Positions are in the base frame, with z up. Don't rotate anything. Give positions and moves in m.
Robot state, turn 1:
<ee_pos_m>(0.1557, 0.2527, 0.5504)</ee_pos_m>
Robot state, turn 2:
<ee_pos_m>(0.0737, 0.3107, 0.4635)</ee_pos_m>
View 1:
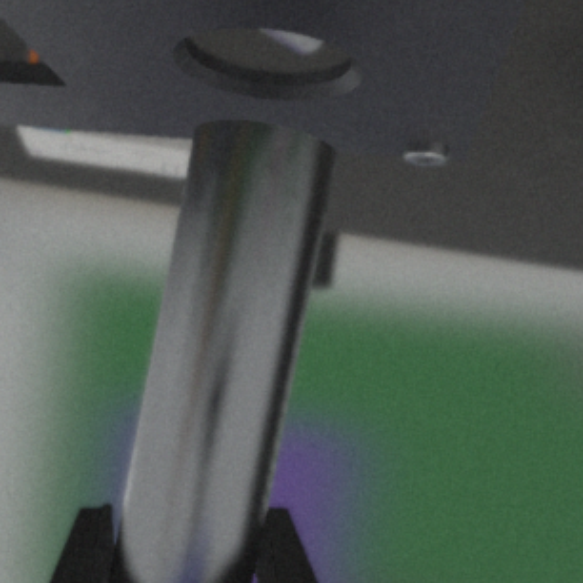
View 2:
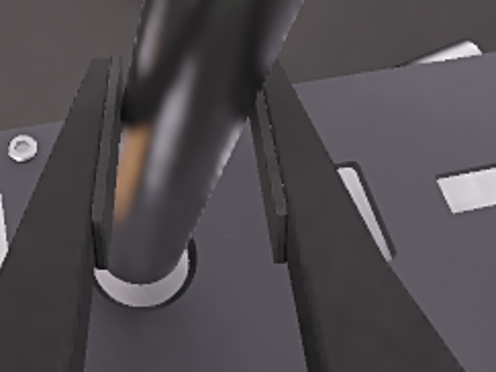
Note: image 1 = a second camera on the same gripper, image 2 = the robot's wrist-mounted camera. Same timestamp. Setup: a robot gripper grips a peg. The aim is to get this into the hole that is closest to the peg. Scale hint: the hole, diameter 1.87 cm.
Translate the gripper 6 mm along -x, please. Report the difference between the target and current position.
(-0.0060, 0.0000, 0.0000)
